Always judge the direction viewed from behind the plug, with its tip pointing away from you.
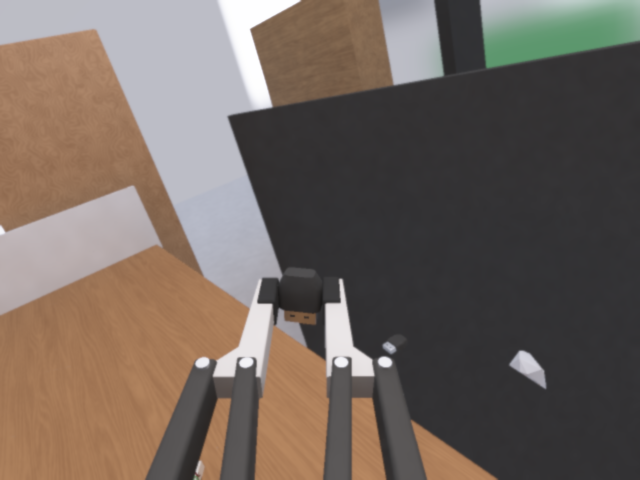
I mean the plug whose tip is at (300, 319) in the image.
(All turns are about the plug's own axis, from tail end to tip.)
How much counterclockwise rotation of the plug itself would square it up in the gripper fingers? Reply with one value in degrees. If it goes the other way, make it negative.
10

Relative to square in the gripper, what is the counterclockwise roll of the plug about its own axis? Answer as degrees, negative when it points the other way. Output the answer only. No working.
-10
